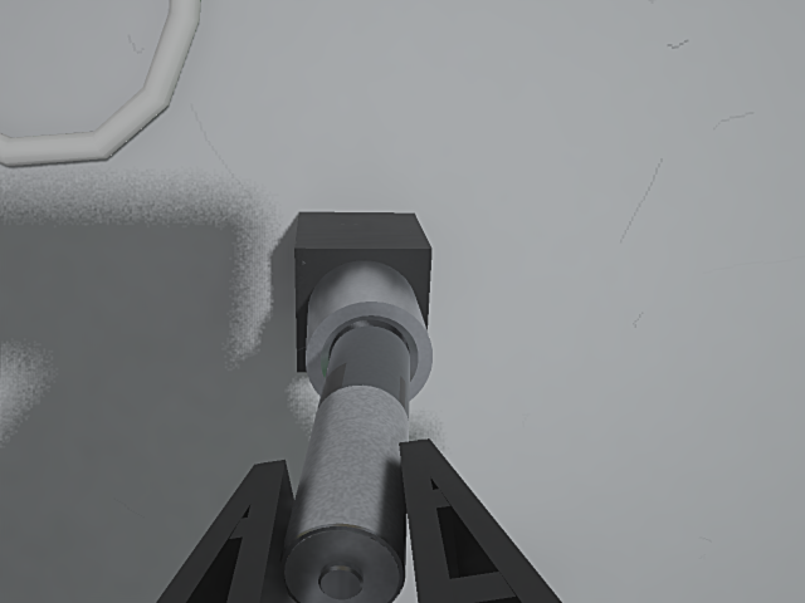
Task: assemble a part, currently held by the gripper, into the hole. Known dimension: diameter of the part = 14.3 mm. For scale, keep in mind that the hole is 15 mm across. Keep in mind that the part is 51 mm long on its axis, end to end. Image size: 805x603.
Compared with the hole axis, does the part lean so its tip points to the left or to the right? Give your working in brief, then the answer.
Tip at (370, 360)
50 mm back along its center line: (341, 575)
If it were straight, that would be at (399, 564)
The difference has a component of 59.3 px to the left
At about 9.0 px/mm, that's 59.3 / 9.0 = 6.6 mm
Its tail end leans asin(6.6 / 50) = 8° that way, so its tip points to the right
=> right
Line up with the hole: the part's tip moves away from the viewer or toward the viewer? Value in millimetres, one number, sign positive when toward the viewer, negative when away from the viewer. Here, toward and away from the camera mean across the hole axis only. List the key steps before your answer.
Tip at (370, 360), hole at (369, 360)
Gap along the axis ≈ 2.9 mm
Pushed straight in, it lands at (369, 353)
Its miss has a component of 6.6 px toward the viewer
Scale that way ≈ 4.88 px/mm
Offset = 6.6 / 4.88 = 1.4 mm
=> -1.4
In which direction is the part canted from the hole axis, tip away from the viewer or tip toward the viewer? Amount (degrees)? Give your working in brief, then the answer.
If it were straight, the part would be seen about 27° from end-on
It's seen about 29° from end-on
Its tail end leans 29 - 27 = 2° away from the viewer, so its tip points toward the viewer
=> toward, 2°
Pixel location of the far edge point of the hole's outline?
(374, 395)
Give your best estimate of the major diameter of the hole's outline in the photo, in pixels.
82 px
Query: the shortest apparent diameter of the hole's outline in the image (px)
73 px
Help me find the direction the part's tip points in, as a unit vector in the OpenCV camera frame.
[0.02, -0.40, 0.92]
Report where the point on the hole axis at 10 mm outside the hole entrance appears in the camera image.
(373, 387)
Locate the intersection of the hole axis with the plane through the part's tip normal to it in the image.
(370, 367)
